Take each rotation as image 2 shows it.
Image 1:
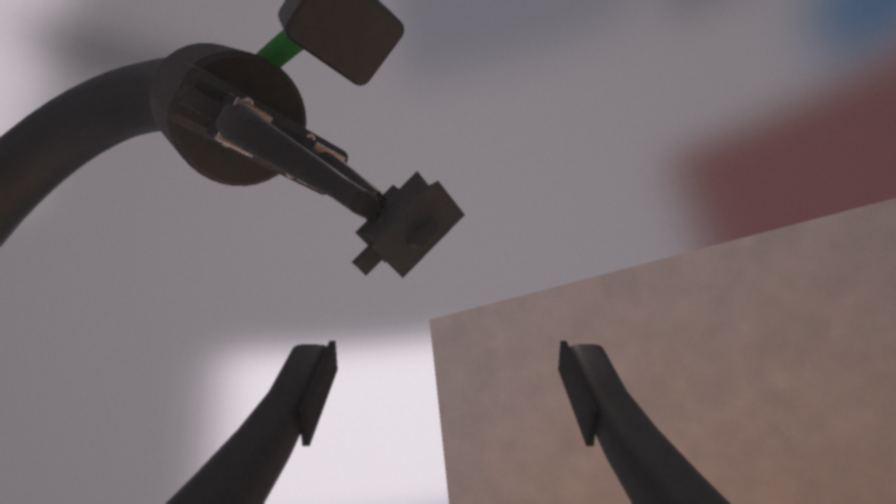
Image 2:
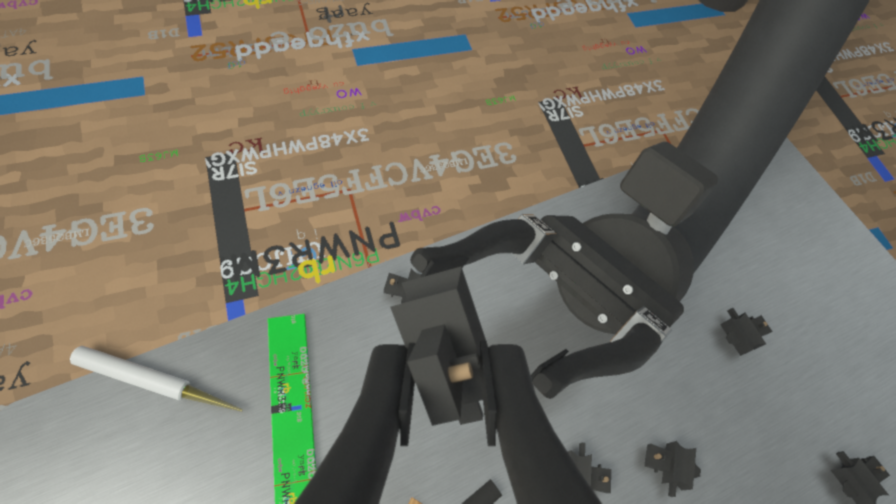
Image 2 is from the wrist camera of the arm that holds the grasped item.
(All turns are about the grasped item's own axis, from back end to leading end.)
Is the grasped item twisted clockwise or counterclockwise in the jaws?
Counterclockwise
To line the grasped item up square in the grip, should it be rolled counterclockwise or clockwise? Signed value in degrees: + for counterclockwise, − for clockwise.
-18
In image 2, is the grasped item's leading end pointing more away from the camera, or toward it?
Away
